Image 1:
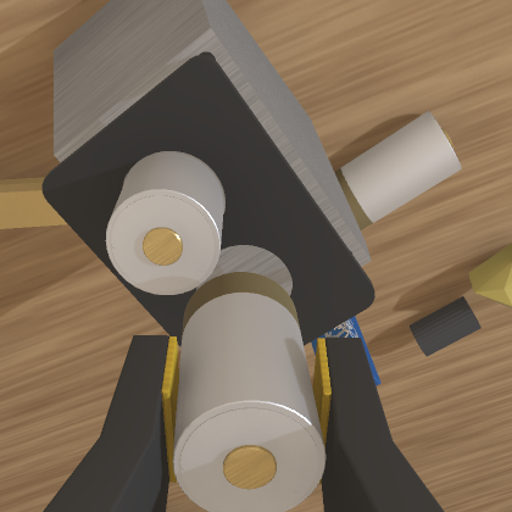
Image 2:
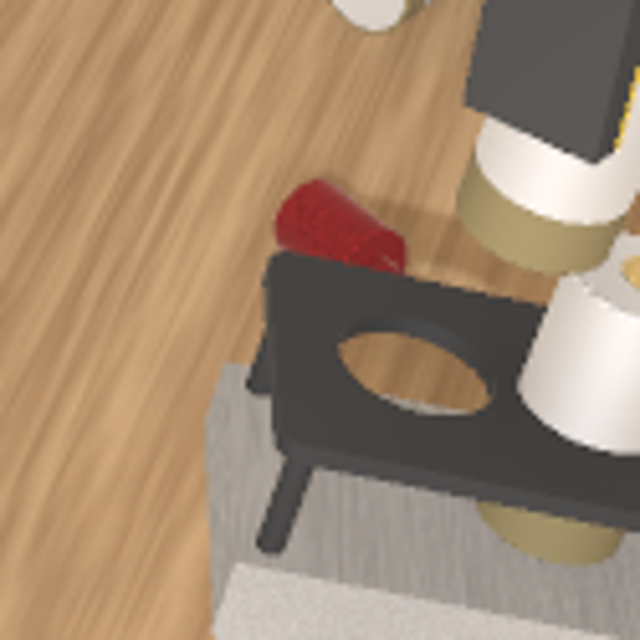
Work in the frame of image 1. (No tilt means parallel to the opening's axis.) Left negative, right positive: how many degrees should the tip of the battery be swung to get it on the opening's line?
2.5°
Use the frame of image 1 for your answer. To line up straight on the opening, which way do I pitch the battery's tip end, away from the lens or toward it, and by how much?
Toward the lens, 2.2°
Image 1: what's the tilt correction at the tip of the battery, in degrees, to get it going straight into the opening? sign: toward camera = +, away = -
+2.2°
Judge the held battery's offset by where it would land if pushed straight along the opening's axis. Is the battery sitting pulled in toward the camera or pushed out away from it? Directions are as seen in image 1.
Pulled in toward the camera, 9.5 mm.
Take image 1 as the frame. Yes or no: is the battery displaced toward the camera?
Yes
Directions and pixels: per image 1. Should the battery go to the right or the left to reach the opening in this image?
The right
